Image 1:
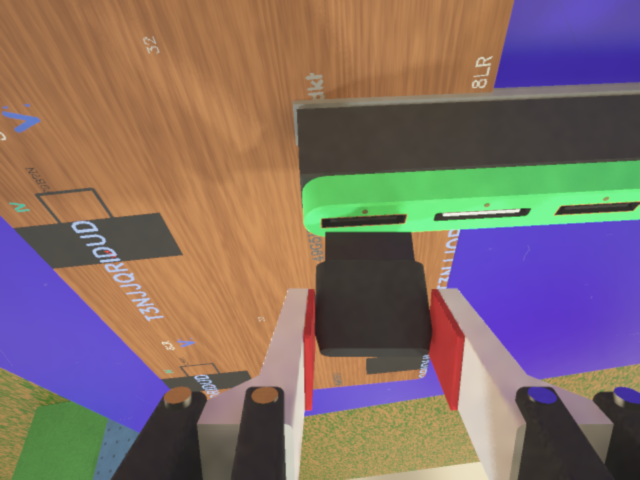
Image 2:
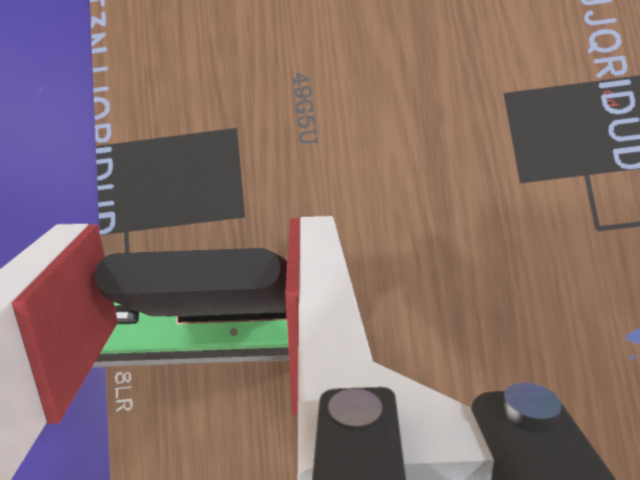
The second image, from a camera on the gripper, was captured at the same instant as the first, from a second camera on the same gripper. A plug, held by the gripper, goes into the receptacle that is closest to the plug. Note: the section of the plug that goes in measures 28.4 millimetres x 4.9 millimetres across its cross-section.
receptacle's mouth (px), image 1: [363, 221]
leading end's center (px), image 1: [367, 235]
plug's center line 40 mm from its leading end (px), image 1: [374, 351]
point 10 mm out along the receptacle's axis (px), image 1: [367, 245]
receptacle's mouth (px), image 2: [234, 310]
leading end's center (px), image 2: [226, 304]
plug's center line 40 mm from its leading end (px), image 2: [188, 271]
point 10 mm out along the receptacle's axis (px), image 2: [224, 304]
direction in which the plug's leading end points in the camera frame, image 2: [-0.01, 0.26, 0.97]
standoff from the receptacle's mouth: 5.4 mm
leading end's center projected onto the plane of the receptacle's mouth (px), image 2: [231, 307]
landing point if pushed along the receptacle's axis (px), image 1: [365, 222]

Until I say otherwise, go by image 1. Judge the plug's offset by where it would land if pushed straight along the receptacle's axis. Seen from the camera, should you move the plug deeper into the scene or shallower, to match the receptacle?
Shallower

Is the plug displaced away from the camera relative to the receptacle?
Yes

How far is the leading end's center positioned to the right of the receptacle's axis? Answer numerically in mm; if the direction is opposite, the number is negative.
0.6

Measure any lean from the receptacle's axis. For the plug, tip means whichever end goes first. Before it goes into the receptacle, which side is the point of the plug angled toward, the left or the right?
It's angled toward the right.

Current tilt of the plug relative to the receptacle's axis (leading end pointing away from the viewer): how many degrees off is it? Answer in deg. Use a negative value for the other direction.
0.7
